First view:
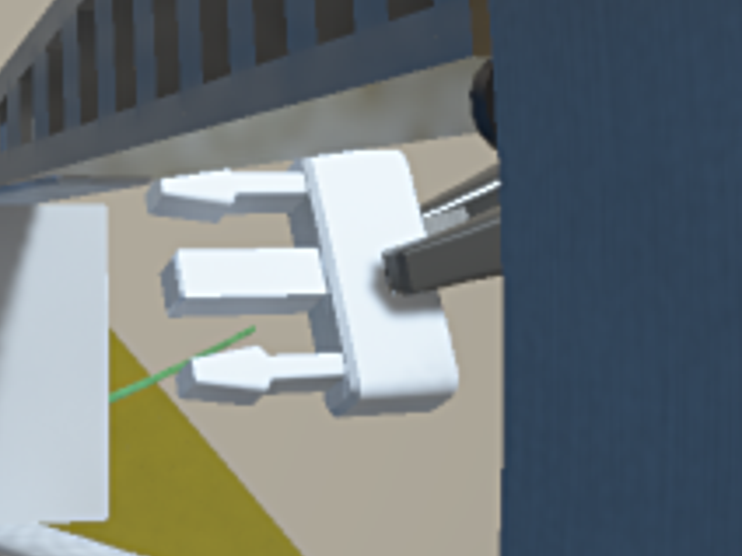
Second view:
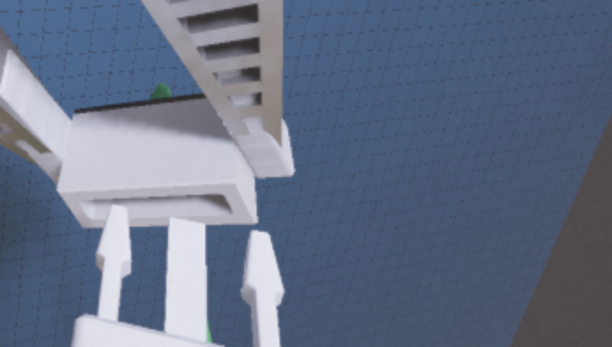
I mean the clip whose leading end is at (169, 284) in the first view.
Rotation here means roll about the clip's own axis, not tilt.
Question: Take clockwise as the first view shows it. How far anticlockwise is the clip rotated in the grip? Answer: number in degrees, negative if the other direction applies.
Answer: 27
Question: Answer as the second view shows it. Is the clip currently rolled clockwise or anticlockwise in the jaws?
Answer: clockwise
